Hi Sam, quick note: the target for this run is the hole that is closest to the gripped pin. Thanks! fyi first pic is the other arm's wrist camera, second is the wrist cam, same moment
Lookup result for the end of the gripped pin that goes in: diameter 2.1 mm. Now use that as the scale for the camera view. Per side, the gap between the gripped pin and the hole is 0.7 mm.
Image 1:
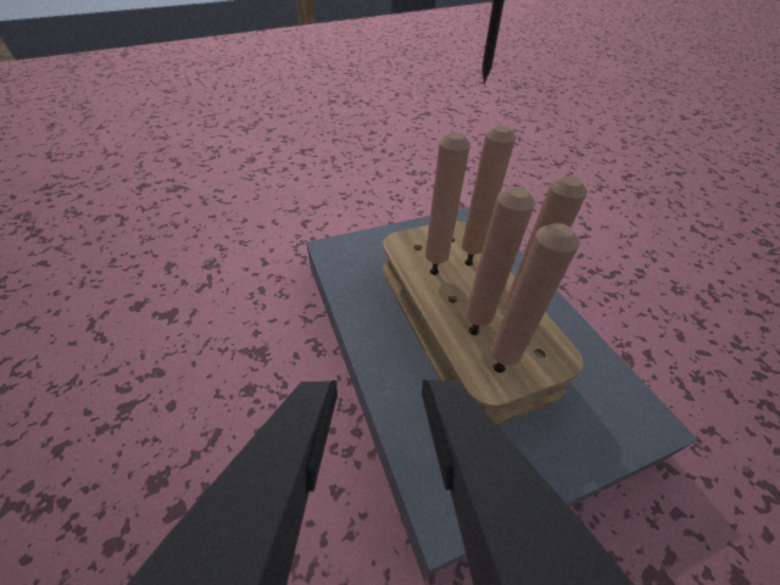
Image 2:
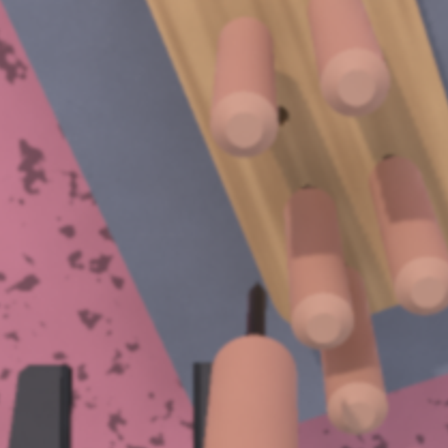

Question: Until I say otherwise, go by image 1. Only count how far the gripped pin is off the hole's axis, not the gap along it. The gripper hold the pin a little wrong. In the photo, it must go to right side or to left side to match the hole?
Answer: Right side
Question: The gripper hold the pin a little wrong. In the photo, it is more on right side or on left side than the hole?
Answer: Left side
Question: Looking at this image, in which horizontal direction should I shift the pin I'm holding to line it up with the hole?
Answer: To the right.
